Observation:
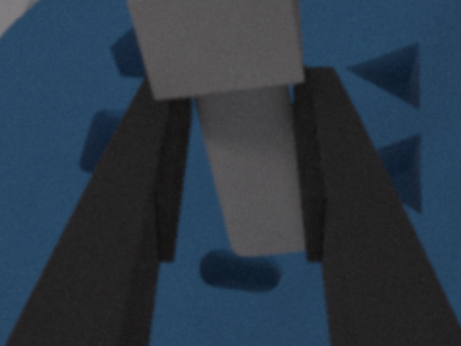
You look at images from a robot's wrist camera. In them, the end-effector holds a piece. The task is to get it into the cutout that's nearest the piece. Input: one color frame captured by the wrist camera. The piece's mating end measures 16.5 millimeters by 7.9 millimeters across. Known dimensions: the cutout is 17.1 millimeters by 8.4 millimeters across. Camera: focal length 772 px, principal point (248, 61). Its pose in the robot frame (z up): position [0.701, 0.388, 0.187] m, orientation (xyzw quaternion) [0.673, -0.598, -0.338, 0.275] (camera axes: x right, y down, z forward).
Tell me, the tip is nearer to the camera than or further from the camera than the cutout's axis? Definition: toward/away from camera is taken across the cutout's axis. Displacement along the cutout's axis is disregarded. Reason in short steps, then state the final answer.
Tip at (272, 241), cutout at (240, 270)
Gap along the axis ≈ 9.8 mm
Pushed straight in, it lands at (272, 262)
Its miss has a component of 7.1 px further from the camera
Scale that way ≈ 4.62 px/mm
Offset = 7.1 / 4.62 = 1.5 mm
Answer: further

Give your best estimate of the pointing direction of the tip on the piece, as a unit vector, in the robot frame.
[-0.92, -0.26, 0.29]

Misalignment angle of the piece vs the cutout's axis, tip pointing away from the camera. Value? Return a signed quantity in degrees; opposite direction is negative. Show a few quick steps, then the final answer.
If it were straight, the piece would be seen about 26° from end-on
It's seen about 45° from end-on
Its back end leans 45 - 26 = 19° further from the camera, so its tip points nearer to the camera
Answer: -19

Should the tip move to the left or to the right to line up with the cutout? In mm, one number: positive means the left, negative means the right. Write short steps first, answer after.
Tip at (272, 241), cutout at (240, 270)
Gap along the axis ≈ 9.8 mm
Pushed straight in, it lands at (272, 262)
Its miss has a component of 32.6 px to the right
Scale that way ≈ 4.89 px/mm
Offset = 32.6 / 4.89 = 6.7 mm
Answer: 6.7

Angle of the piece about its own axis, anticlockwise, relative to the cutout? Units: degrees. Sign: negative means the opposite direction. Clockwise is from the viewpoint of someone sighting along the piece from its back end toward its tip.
7

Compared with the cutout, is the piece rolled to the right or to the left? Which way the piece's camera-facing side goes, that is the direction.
right

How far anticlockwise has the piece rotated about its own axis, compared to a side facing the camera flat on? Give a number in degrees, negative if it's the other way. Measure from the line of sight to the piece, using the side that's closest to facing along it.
-9

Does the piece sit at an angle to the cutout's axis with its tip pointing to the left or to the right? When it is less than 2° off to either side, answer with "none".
right

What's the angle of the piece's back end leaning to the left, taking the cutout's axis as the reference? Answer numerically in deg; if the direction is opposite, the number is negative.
8

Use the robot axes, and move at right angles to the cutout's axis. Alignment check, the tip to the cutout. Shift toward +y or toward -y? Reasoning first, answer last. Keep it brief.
Move to the right ≈ -6.7 mm, along [0.07, -0.99, -0.14]
Move further from the camera ≈ -1.5 mm, along [-0.01, 0.14, -0.99]
y: -6.7 × -0.99 + -1.5 × 0.14 = 6.4 mm
Answer: +y

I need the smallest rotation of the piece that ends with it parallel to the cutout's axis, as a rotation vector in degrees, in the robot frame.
[1, -17, -11]

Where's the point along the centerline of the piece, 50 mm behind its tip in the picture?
(226, 21)

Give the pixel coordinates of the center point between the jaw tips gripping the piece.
(242, 90)

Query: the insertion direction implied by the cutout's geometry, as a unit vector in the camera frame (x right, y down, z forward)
[0.02, 0.63, 0.78]
